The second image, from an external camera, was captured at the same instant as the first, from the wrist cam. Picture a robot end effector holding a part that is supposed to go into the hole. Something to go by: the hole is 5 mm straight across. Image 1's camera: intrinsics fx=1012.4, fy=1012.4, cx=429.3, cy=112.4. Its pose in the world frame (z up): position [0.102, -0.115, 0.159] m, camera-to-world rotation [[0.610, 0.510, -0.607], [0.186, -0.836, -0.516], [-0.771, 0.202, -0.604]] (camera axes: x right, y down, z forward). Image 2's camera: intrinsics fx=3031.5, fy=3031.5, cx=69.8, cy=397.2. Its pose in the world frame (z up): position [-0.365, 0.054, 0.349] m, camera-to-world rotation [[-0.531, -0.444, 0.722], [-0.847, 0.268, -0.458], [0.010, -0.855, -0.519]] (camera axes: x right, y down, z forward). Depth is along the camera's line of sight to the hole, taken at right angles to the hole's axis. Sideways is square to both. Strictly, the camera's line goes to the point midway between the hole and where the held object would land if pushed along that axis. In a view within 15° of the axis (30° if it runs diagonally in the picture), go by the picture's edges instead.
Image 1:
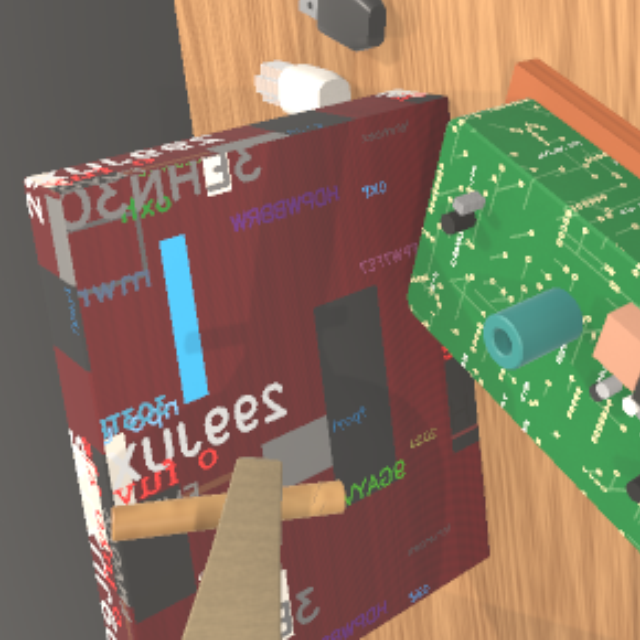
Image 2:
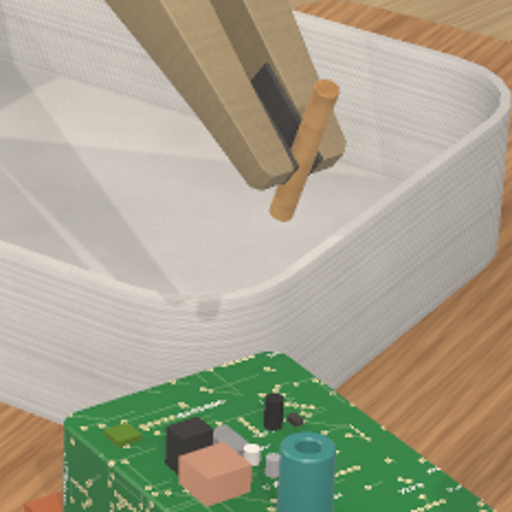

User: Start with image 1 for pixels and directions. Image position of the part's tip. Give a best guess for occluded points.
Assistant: (342, 496)

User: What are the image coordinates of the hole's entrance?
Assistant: (501, 342)

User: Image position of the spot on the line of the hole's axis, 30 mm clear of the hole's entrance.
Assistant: (369, 404)

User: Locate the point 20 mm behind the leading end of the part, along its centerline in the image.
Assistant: (206, 512)

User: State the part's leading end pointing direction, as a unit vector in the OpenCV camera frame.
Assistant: [0.94, 0.01, 0.34]

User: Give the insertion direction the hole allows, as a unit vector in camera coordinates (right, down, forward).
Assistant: [0.77, -0.20, 0.60]

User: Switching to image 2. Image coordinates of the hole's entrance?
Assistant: (308, 445)

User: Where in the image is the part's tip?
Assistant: (281, 213)

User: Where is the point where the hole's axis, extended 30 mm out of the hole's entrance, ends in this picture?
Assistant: (316, 307)

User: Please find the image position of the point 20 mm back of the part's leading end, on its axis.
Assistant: (308, 138)

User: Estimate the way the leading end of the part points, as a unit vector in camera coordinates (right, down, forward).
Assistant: [-0.20, 0.62, 0.76]

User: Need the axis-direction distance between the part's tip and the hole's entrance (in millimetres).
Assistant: 43.8

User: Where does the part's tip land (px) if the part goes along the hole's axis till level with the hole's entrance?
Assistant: (270, 416)

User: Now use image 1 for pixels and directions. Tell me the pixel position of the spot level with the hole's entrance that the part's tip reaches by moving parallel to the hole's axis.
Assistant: (547, 388)

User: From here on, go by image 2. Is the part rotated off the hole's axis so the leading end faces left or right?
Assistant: Left

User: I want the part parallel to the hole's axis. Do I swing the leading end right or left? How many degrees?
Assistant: 12° right

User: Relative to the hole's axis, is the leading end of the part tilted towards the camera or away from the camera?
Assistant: Away

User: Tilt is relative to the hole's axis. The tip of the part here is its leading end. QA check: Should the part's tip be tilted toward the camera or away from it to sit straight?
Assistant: The tip should be tilted 18° toward the camera.

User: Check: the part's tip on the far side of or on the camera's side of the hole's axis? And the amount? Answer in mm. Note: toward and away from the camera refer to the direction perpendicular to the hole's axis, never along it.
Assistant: 9.9 mm to the far side
